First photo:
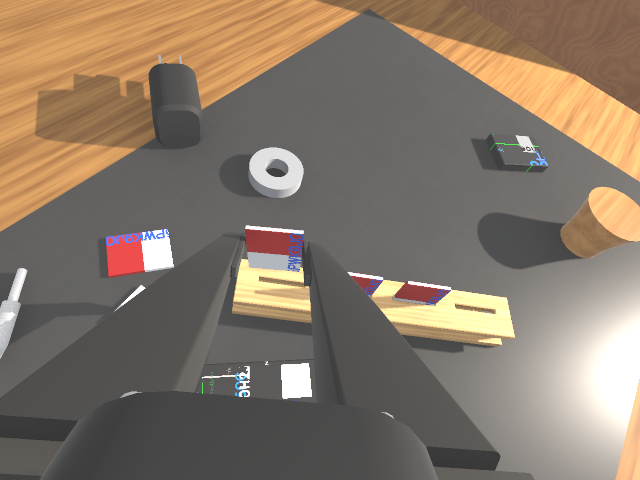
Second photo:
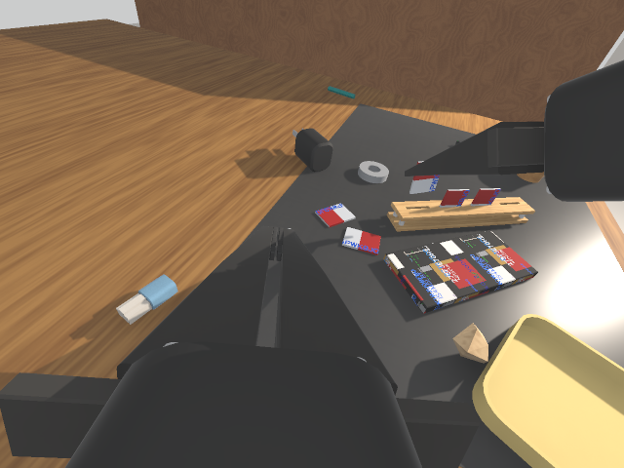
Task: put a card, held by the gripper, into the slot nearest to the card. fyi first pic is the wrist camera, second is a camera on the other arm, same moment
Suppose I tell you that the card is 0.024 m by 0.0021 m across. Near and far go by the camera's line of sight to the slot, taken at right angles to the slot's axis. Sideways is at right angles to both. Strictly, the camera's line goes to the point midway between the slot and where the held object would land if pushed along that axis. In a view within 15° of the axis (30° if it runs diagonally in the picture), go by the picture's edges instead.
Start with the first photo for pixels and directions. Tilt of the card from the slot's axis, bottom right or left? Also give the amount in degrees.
Right, 7.1°
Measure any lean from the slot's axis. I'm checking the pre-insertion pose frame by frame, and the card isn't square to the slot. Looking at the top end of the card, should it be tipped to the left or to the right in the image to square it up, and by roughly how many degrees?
To the right, about 7.1°
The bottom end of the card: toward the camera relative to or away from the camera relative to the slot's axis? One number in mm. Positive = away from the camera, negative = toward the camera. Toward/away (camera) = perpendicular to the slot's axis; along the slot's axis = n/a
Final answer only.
-4.5
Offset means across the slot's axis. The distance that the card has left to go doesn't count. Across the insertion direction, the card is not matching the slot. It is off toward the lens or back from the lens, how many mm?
Toward the lens, 4.5 mm.
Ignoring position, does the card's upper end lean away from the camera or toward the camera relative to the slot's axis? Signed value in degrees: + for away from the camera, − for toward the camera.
+0.2
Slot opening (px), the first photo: [282, 281]
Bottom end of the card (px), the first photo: [274, 268]
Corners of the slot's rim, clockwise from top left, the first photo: [258, 276], [305, 282], [304, 287], [258, 280]
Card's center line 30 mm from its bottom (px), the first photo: [274, 232]
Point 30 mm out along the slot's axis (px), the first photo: [290, 253]
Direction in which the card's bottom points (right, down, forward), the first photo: [-0.09, 0.53, 0.84]
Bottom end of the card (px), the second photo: [421, 192]
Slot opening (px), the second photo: [417, 207]
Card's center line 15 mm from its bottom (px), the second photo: [426, 177]
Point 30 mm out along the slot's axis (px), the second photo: [429, 181]
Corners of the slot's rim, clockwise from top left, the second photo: [405, 206], [428, 205], [429, 207], [407, 208]
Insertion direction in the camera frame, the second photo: [-0.13, 0.73, 0.67]
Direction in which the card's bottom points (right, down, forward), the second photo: [0.00, 0.73, 0.68]
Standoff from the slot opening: 20.7 mm
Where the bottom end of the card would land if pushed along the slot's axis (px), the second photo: [413, 209]
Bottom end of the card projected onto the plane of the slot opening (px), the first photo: [269, 286]
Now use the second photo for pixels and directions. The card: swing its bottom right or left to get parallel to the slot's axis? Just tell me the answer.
Left
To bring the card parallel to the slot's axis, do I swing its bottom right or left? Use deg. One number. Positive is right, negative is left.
-6.1
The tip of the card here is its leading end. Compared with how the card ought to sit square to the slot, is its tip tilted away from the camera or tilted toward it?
Away from the camera
